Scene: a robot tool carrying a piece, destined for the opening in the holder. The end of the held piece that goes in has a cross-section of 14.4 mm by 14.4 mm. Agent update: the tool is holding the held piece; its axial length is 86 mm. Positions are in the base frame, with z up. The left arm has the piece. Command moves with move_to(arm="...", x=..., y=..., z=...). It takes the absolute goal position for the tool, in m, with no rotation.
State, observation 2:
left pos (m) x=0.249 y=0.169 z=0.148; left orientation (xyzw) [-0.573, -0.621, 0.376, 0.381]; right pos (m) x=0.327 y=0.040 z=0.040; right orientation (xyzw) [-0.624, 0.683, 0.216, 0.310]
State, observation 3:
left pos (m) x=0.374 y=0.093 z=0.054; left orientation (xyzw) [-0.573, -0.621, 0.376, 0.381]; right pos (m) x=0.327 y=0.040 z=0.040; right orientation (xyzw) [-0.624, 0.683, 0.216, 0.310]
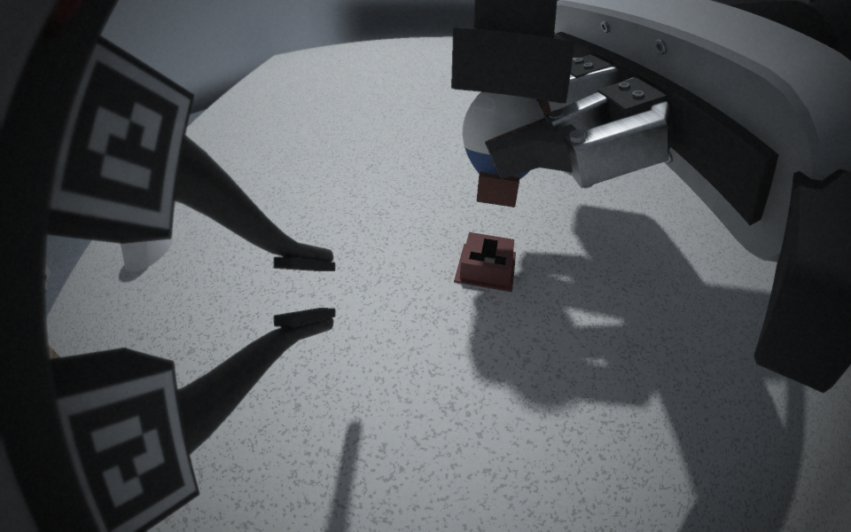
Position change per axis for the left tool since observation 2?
x=0.125 y=-0.076 z=-0.094
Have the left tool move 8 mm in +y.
move_to(arm="left", x=0.374, y=0.101, z=0.054)
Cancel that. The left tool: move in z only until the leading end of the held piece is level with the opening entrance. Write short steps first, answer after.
Now at x=0.374 y=0.093 z=0.054
Move by x=0.000 y=0.000 z=-0.024
x: 0.374 + 0.000 = 0.374
y: 0.093 + 0.000 = 0.093
z: 0.054 - 0.024 = 0.030
Final answer: move_to(arm="left", x=0.374, y=0.093, z=0.030)
